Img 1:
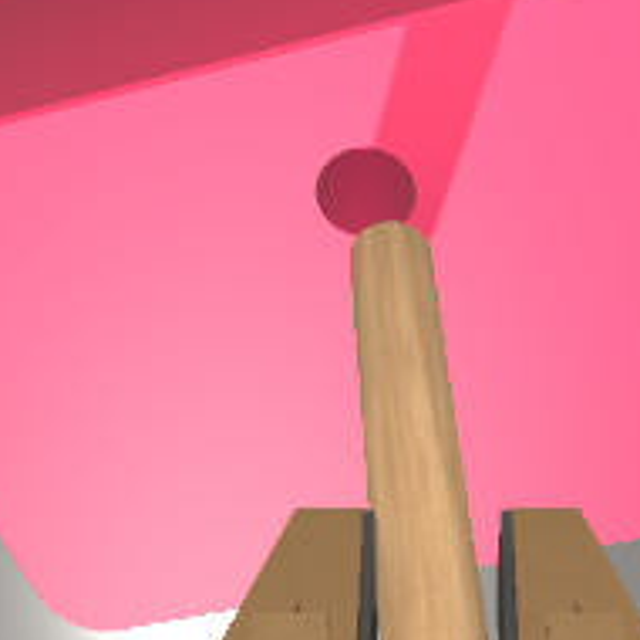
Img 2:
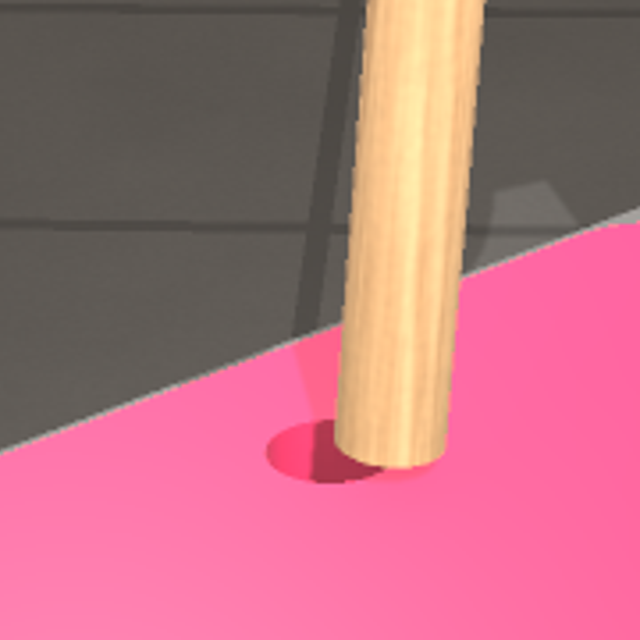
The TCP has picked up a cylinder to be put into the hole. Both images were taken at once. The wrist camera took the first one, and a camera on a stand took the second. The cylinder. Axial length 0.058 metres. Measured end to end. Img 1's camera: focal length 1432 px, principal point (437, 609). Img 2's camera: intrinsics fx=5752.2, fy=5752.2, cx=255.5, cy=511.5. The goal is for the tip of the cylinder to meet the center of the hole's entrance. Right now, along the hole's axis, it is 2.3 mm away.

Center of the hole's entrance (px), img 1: (365, 193)
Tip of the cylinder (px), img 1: (390, 258)
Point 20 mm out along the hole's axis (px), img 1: (355, 349)
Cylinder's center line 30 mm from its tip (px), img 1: (420, 521)
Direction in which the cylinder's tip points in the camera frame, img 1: [-0.09, -0.74, 0.67]
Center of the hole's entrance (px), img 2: (331, 451)
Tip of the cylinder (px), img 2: (389, 441)
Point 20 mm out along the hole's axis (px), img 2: (326, 149)
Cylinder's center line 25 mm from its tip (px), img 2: (421, 51)
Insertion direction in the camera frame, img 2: [0.02, 0.87, 0.49]
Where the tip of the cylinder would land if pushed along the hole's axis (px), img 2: (390, 476)
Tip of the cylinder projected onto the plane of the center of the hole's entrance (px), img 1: (391, 241)
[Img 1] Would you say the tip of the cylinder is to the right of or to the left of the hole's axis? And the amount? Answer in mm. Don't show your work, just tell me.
Right, 2.2 mm
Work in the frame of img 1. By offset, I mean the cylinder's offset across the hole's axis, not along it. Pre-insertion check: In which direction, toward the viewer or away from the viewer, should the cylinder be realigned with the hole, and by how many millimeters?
Toward the viewer, 4.2 mm
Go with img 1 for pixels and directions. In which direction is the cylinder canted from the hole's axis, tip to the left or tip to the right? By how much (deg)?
Left, 5.0°
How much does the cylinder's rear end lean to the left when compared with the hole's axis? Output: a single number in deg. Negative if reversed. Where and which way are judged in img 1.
-5.0
